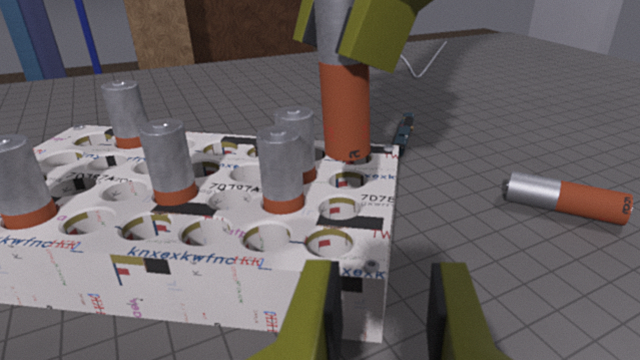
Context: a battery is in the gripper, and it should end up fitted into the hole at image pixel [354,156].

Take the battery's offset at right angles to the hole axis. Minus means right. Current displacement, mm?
3.2 mm

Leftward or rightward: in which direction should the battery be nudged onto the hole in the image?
Rightward

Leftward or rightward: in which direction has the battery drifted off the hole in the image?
Leftward

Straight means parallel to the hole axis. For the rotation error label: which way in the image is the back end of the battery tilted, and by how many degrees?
Left, 2.3°

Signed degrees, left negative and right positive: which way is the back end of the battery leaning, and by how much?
-2.3°

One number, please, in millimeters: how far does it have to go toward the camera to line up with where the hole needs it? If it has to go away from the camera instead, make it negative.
-58.5 mm

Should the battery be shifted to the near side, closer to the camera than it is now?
No

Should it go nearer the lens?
No
